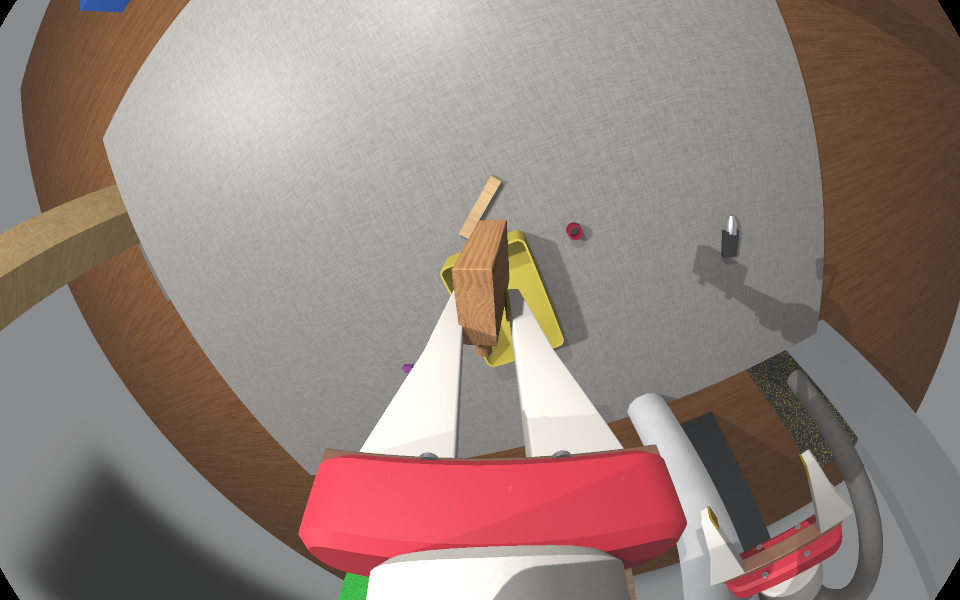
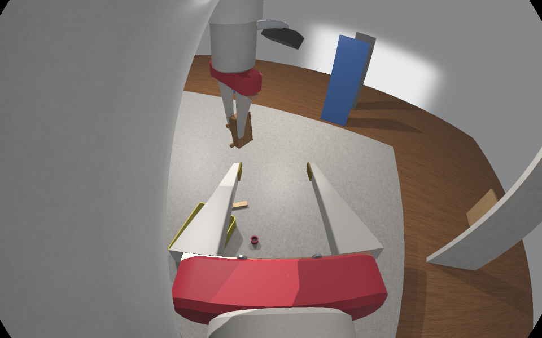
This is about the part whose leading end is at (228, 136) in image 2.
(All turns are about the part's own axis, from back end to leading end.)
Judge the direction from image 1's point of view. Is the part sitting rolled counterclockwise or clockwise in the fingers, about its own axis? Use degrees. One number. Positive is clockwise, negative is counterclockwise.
+10

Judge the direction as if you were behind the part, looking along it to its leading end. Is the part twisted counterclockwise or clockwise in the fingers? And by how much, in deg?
Clockwise, 10°

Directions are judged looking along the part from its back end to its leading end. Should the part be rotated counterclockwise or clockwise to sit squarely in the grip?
Counterclockwise
